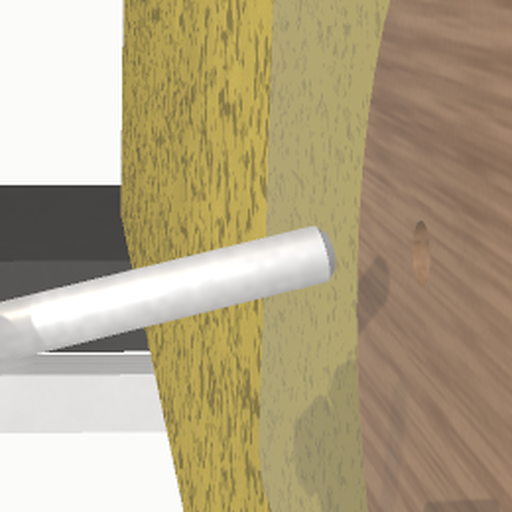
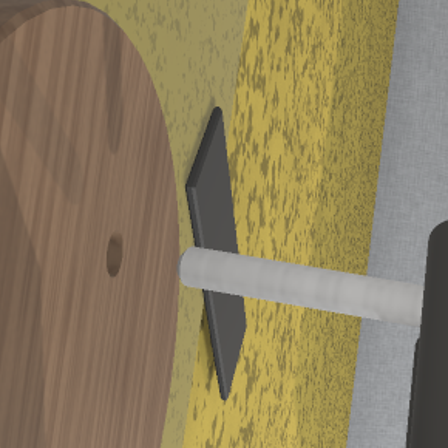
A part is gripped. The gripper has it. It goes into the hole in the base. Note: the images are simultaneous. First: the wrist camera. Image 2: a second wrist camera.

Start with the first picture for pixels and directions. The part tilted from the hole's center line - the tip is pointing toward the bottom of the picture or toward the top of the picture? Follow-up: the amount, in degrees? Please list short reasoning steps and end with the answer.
Tip at (329, 251)
20 mm back along its center line: (103, 307)
If it were straight, that would be at (97, 252)
The difference has a component of 54.6 px toward the bottom of the picture
At about 11.87 px/mm, that's 54.6 / 11.87 = 4.6 mm
Its back end leans asin(4.6 / 20) = 13° that way, so its tip points toward the top of the picture
Answer: 13 degrees up
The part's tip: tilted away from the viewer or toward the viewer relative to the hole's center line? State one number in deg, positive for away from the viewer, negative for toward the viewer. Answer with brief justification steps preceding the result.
If it were straight, the part would be seen about 79° from end-on
It's seen about 78° from end-on
Its back end leans 79 - 78 = 1° toward the viewer, so its tip points away from the viewer
Answer: 1
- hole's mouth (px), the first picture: (421, 253)
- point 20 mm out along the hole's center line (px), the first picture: (190, 254)
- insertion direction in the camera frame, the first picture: [1.00, 0.00, 0.05]
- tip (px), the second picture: (183, 265)
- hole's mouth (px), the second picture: (114, 253)
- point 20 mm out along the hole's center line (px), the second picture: (282, 272)
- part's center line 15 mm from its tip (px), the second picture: (300, 285)
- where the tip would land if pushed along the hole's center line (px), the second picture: (115, 257)
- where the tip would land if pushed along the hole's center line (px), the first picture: (422, 251)
